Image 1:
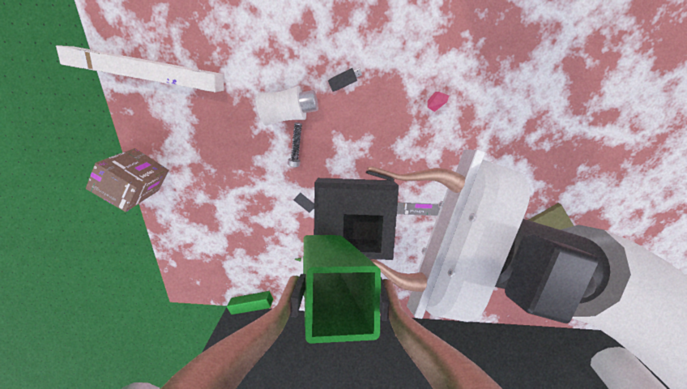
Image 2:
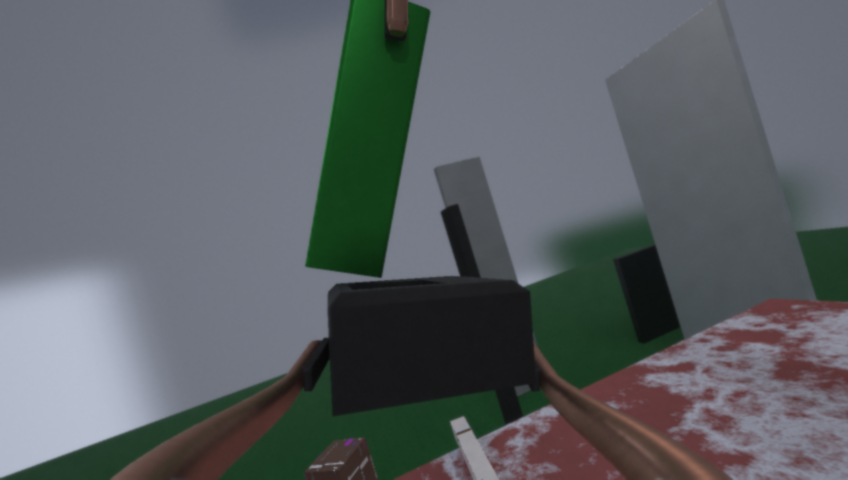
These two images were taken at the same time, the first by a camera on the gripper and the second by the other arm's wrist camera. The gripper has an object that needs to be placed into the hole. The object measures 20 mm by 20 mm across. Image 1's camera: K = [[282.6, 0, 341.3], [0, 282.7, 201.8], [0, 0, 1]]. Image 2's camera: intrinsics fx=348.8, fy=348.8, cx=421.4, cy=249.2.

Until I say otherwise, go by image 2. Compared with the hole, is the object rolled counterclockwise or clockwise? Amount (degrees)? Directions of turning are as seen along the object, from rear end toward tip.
0°
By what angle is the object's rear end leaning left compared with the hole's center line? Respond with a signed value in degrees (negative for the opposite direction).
-13
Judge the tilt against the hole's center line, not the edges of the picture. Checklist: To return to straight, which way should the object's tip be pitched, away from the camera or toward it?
The tip should be pitched 8° toward the camera.
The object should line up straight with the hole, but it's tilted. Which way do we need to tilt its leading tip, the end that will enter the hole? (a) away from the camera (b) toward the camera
b
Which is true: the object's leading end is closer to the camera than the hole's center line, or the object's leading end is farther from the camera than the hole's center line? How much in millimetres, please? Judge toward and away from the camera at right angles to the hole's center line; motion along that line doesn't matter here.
Farther, 18.9 mm
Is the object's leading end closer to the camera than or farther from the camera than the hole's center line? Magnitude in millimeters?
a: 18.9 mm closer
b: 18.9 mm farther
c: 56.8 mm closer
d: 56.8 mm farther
b
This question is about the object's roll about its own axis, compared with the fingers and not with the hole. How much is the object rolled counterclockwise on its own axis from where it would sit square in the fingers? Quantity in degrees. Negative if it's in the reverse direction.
+1
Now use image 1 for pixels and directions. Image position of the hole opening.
[362, 233]
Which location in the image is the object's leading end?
[322, 254]
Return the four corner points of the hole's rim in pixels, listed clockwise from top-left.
[343, 214], [383, 215], [381, 252], [342, 251]
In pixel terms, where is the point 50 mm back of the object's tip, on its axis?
[334, 282]
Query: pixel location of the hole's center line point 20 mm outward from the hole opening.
[365, 247]
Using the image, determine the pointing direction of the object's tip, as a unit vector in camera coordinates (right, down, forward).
[-0.15, -0.01, 0.99]
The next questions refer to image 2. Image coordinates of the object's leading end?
[343, 266]
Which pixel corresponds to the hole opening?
[393, 284]
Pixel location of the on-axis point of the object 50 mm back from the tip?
[374, 90]
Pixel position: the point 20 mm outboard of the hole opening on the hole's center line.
[388, 200]
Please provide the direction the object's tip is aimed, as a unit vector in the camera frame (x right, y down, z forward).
[-0.19, 0.98, 0.06]
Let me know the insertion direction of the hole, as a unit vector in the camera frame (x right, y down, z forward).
[0.06, 1.00, -0.04]
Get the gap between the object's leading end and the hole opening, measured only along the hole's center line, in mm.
4.7 mm
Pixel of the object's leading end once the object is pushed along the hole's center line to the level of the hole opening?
[344, 283]
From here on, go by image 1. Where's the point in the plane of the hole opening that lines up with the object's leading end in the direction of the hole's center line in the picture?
[323, 251]
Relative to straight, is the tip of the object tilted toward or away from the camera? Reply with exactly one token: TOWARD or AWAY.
AWAY
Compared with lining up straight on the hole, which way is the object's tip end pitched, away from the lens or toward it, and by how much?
Away from the lens, 12°
